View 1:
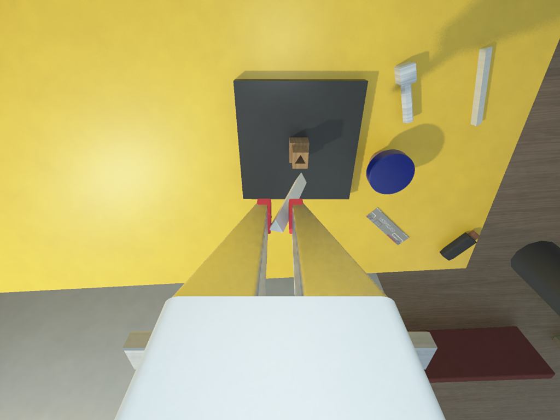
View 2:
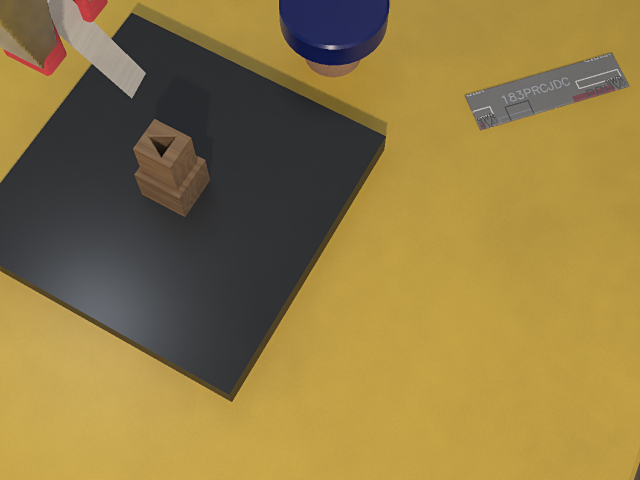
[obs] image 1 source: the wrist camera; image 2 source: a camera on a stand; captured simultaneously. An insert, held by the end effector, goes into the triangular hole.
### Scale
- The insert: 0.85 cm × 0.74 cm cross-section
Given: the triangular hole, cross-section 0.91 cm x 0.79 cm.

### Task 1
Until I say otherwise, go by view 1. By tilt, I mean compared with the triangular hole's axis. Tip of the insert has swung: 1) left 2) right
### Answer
2
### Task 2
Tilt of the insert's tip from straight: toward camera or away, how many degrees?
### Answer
Away, 3.7°
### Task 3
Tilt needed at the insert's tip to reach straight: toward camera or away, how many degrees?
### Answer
Toward, 3.7°
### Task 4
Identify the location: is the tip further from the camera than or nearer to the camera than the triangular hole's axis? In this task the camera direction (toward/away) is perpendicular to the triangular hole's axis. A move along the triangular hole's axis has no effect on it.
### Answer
nearer
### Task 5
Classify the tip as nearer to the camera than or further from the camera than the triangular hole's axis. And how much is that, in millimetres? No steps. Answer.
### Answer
nearer, 2.5 mm
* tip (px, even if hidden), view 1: [301, 178]
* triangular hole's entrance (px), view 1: [300, 160]
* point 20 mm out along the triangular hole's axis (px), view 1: [302, 170]
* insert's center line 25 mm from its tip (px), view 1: [292, 194]
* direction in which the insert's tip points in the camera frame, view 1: [0.28, -0.51, 0.81]
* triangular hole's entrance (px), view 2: [162, 143]
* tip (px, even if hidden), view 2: [132, 82]
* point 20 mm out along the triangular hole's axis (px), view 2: [152, 112]
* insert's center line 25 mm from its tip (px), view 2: [100, 53]
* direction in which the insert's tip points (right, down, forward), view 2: [0.15, 0.15, 0.98]
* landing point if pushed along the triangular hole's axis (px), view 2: [153, 145]
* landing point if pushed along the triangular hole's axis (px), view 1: [298, 158]
